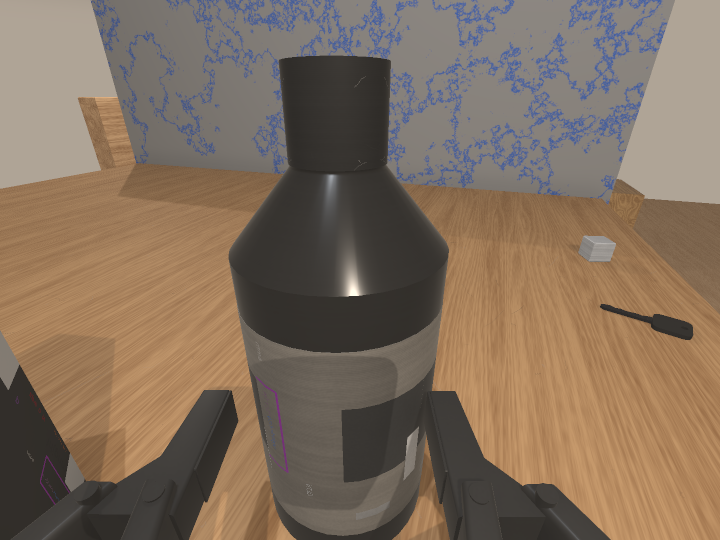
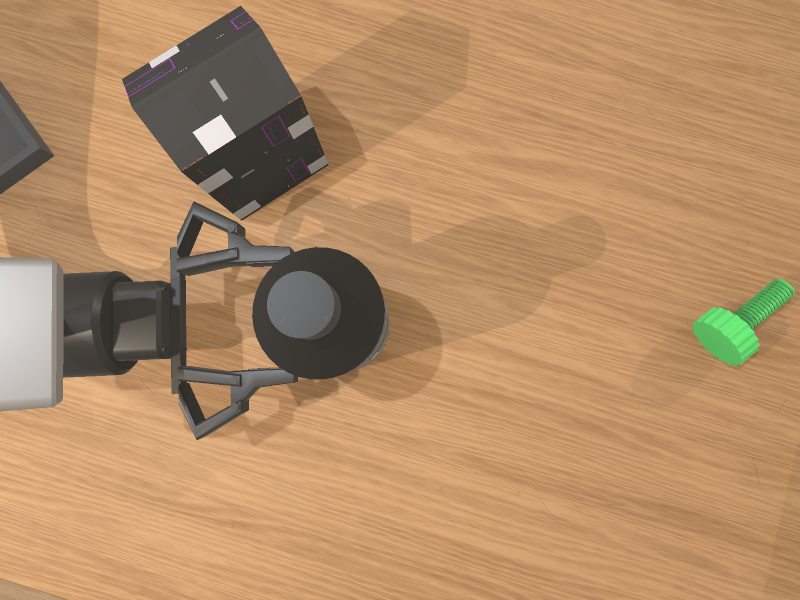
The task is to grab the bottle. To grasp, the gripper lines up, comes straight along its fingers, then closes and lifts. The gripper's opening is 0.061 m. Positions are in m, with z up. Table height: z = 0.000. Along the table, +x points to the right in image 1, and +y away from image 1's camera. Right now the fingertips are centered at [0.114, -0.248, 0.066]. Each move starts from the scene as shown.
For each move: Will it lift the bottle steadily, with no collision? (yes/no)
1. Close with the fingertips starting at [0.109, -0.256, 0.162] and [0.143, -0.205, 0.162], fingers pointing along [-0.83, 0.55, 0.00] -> no
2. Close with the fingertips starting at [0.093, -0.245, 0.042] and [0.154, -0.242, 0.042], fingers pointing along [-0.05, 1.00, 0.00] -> no
